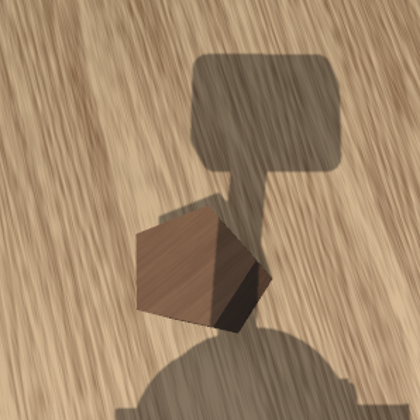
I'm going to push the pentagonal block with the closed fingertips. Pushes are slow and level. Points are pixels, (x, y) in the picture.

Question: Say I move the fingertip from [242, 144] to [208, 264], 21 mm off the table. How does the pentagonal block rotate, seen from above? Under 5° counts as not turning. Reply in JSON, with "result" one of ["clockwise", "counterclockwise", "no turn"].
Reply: {"result": "no turn"}
